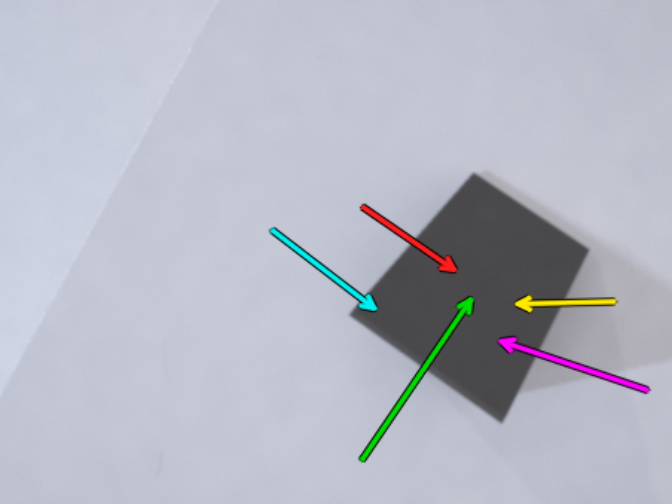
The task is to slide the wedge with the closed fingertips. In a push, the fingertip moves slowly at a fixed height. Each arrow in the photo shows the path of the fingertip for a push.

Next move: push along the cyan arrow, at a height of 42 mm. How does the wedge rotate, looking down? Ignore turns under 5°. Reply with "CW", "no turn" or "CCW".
CCW

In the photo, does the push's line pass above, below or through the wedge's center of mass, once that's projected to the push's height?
Below it

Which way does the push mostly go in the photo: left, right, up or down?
right

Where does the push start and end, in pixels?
From (272, 230) to (374, 308)
